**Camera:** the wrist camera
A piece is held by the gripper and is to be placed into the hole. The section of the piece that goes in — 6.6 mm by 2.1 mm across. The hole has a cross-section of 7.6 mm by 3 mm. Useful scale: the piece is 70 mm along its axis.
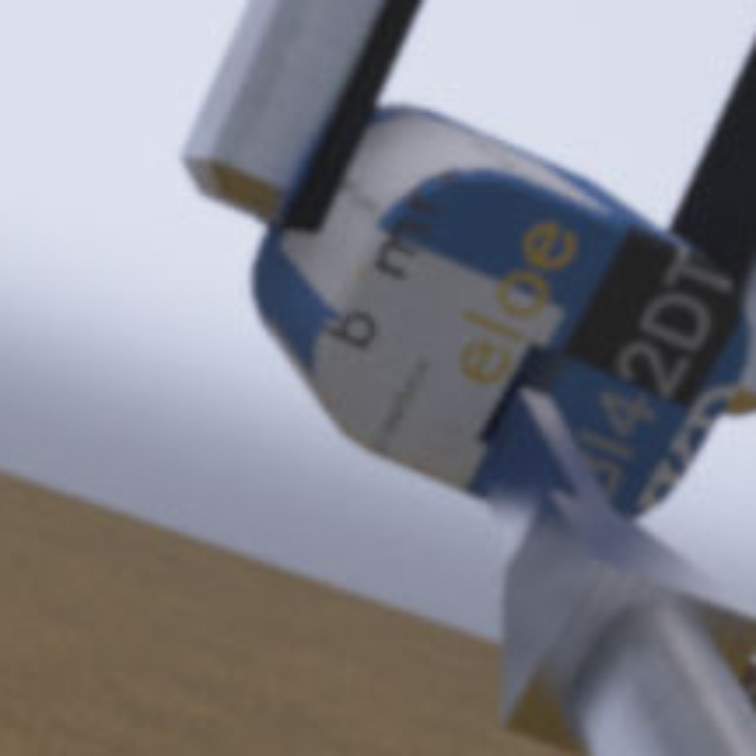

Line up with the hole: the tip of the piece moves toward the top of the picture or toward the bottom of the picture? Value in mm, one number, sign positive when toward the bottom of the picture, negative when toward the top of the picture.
-2.1
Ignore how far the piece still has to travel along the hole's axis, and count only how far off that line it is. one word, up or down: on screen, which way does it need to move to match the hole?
up
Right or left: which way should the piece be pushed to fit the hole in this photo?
It should be pushed to the right.
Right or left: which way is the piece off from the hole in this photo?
It's off to the left.
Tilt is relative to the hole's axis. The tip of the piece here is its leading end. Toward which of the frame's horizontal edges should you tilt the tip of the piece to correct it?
Toward the bottom edge
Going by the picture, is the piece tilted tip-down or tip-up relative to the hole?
tip-up
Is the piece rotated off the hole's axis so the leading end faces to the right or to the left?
Right
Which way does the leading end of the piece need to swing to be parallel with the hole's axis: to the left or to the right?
Left
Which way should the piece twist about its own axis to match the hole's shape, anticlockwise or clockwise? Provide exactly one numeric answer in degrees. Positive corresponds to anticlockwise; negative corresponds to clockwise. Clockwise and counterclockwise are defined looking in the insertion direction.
-4
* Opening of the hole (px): [522, 399]
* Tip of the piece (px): [510, 434]
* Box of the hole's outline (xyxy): [475, 340, 571, 457]
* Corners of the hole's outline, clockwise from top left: [530, 340], [571, 358], [515, 457], [475, 440]
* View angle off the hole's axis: 24 degrees
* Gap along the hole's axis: 1.0 mm
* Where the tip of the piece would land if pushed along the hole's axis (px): [506, 429]
